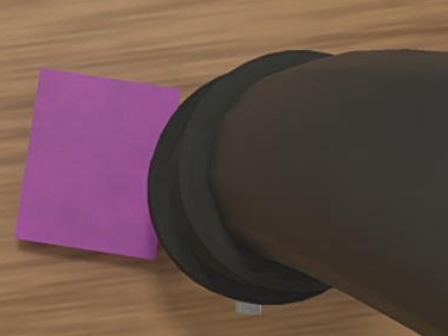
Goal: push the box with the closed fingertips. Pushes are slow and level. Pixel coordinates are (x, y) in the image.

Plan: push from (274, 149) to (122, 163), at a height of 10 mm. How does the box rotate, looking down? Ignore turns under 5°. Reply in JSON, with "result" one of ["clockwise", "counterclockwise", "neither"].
{"result": "neither"}
